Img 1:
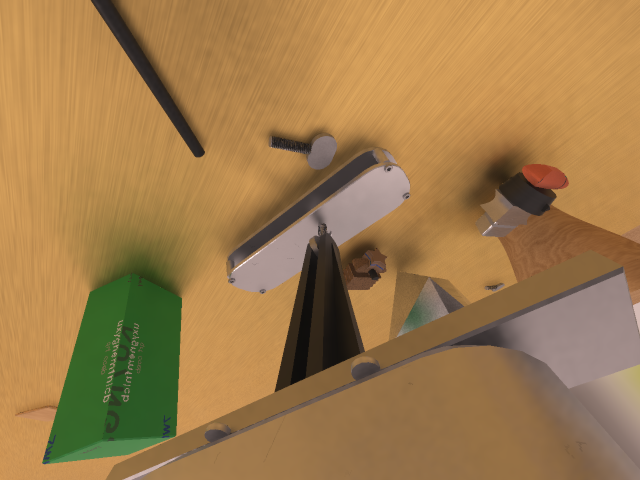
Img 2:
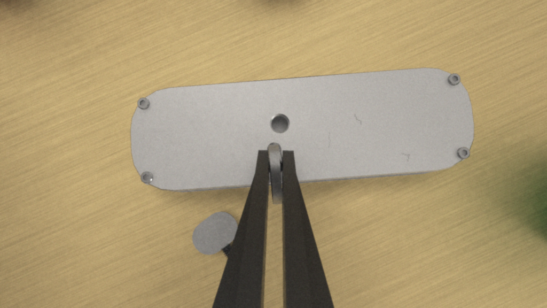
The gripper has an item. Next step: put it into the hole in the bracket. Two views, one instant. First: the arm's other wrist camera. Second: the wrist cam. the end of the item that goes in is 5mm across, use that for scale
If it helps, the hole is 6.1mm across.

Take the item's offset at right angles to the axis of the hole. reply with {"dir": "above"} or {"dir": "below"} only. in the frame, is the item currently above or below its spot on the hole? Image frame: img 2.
{"dir": "below"}

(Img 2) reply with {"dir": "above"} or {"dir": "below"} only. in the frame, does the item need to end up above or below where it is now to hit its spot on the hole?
{"dir": "above"}

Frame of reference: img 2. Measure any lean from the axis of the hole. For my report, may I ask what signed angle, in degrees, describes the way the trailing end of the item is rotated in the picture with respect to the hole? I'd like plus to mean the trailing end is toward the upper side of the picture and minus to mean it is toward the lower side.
-25°

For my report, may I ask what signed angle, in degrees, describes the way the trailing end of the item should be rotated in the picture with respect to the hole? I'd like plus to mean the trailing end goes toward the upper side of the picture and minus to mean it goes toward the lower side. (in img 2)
+25°

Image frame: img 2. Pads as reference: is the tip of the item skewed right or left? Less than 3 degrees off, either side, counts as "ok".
ok

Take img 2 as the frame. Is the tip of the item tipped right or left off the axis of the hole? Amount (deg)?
1 degree left
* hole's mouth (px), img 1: (326, 234)
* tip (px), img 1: (322, 226)
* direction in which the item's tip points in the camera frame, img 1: [-0.02, -0.51, 0.86]
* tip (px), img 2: (274, 148)
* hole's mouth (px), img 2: (279, 123)
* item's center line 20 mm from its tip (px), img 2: (275, 168)
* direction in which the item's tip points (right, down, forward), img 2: [-0.01, -0.32, 0.95]
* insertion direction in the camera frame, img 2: [0.01, 0.11, 0.99]
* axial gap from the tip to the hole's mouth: 1 mm
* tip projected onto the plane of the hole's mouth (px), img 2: (274, 149)
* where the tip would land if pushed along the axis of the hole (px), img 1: (321, 225)

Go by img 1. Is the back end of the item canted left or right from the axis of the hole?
left

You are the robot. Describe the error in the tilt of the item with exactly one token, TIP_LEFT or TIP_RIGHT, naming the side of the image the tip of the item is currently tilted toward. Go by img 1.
TIP_RIGHT
